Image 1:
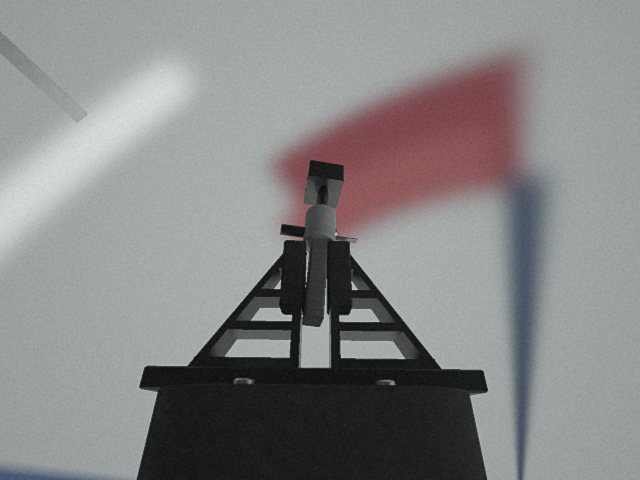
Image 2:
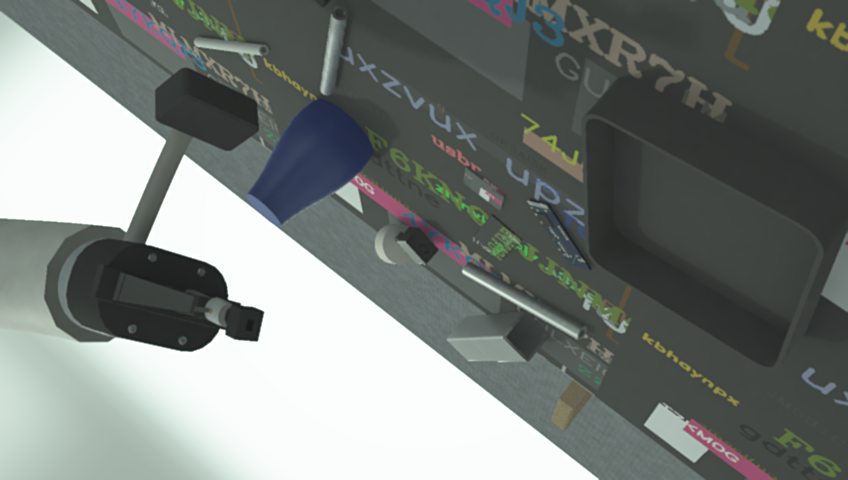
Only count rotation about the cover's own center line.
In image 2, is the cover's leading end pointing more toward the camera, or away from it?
toward

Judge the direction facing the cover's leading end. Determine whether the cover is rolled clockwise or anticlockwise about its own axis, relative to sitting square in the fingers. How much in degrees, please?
anticlockwise, 8°

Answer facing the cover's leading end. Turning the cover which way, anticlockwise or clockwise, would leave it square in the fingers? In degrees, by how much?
clockwise, 8°

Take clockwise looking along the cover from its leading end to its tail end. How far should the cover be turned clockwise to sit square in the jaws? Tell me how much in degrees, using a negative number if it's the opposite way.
8
